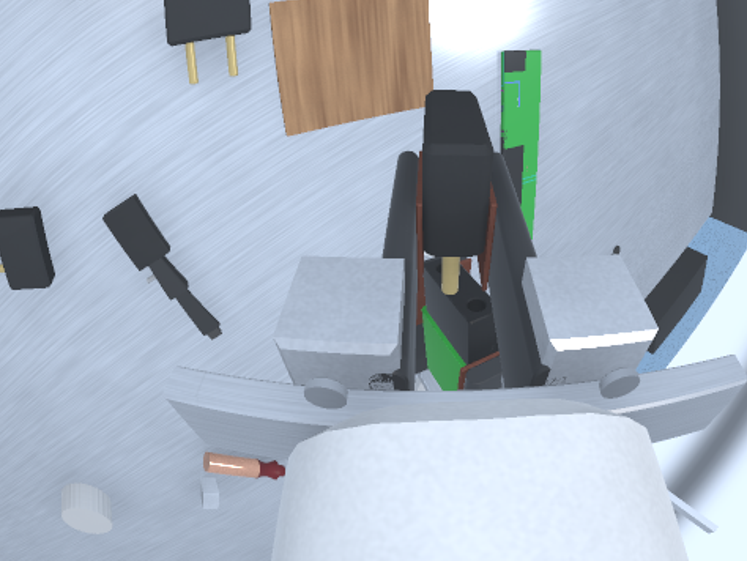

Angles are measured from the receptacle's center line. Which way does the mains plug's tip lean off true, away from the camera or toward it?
Away

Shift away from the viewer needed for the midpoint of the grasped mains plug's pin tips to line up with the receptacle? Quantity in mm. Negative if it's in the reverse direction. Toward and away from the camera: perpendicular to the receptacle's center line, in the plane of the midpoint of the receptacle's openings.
-1

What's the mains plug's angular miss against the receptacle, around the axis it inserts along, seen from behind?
26 degrees clockwise

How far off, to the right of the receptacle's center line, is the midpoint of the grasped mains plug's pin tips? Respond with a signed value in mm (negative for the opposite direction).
-3

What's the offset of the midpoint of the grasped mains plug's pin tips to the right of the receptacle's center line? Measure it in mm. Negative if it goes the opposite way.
-3

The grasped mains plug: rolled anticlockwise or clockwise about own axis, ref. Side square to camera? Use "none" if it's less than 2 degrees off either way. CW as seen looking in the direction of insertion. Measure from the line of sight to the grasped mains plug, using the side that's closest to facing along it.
anticlockwise

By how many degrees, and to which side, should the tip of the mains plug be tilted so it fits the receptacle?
3° to the right

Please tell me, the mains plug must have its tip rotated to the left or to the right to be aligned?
To the right.
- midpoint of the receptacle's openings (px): [459, 285]
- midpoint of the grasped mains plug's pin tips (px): [448, 266]
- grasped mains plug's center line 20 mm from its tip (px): [450, 207]
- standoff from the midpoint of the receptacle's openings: 6 mm
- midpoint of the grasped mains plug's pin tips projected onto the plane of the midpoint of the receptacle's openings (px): [449, 283]
